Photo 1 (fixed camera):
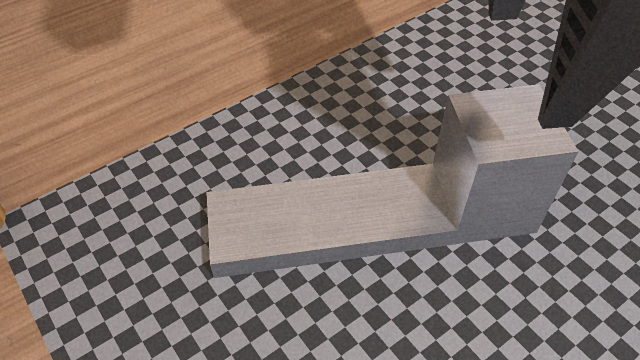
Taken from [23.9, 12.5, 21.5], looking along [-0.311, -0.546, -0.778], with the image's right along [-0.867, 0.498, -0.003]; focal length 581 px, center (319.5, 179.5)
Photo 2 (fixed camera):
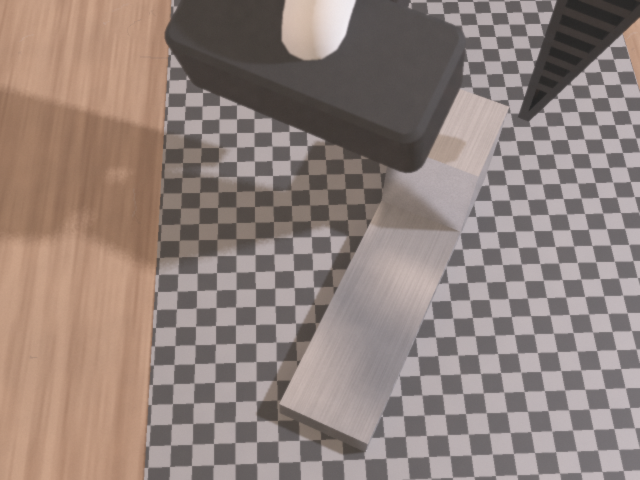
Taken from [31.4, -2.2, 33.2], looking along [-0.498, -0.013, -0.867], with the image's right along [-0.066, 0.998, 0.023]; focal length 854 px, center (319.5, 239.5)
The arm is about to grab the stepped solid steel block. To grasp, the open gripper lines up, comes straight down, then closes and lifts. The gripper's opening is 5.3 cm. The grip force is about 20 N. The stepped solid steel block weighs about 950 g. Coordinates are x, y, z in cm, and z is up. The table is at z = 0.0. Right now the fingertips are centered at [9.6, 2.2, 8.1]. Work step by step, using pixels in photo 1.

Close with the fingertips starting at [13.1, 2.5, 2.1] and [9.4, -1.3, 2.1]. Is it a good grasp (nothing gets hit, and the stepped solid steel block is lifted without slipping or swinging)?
Open fingertips: [428, 210] and [445, 121]
Their height above the table: 2.1 cm
Way in: clear.
The fingers overlap it by 3.3 cm from their tips.
They meet a corner or a slope.
That's too steep for friction to hold.
Answer: No
